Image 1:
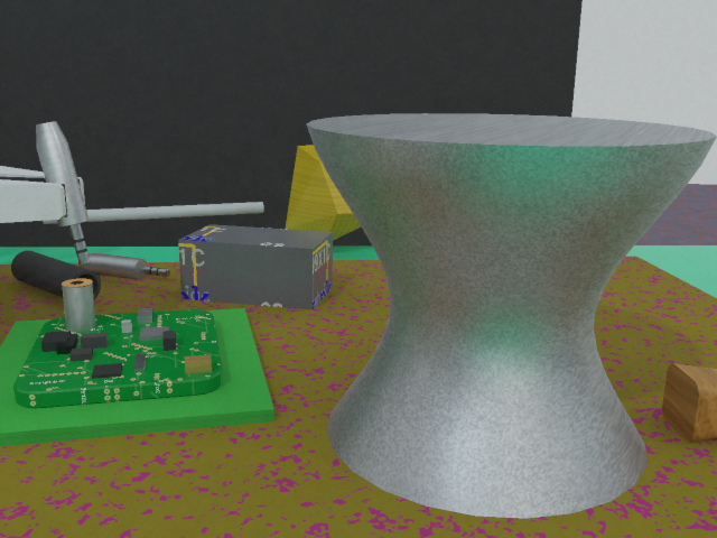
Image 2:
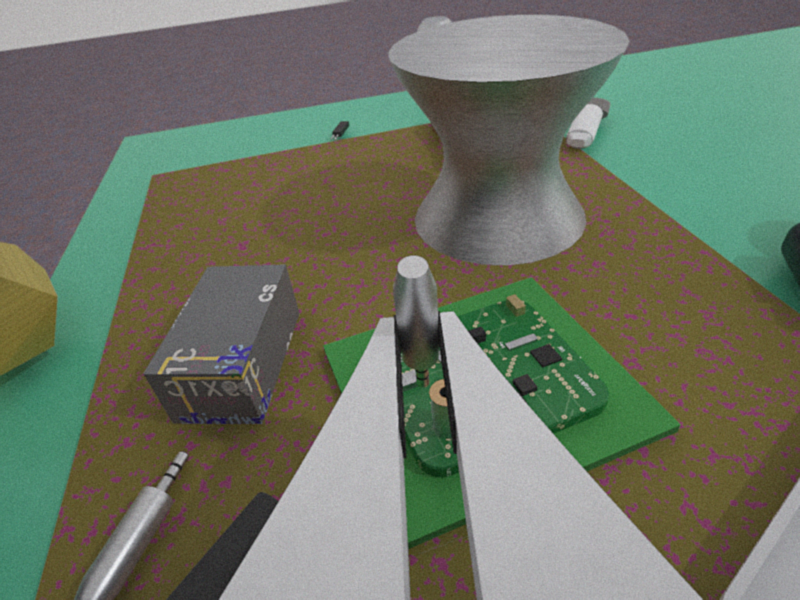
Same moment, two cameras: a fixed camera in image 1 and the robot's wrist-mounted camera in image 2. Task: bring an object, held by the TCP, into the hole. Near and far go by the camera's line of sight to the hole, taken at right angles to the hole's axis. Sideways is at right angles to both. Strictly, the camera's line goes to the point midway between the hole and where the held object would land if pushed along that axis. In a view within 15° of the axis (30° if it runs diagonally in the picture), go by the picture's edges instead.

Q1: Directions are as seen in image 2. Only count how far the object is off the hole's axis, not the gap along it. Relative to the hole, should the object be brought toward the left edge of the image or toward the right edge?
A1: It should be brought toward the right edge.
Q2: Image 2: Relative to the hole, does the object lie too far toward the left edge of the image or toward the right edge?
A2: It lies too far toward the left edge.
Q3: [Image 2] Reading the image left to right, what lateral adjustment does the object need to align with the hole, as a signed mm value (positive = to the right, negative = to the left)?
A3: +6.3 mm
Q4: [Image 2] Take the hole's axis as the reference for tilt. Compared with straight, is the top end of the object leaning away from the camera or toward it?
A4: Toward
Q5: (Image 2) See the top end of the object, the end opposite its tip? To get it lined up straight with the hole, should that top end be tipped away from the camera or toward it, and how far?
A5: Away from the camera, 11 degrees.
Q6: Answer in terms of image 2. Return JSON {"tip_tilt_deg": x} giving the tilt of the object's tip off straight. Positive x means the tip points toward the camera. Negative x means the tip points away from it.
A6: {"tip_tilt_deg": -11}
